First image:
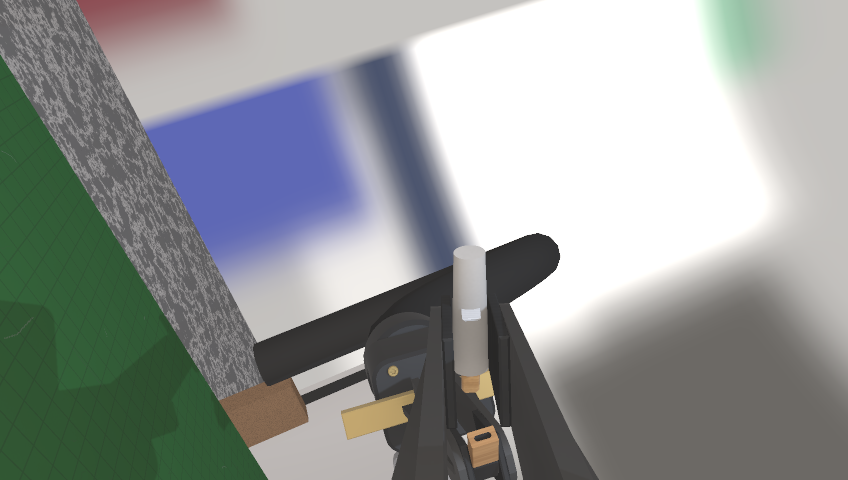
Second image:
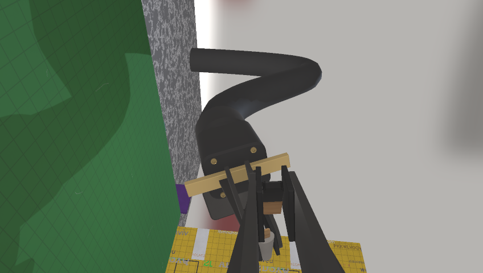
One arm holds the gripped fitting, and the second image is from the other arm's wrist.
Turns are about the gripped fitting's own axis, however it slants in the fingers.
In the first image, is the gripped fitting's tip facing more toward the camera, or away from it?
away

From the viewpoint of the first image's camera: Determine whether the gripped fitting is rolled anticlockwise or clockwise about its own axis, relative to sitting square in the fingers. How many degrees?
0 degrees
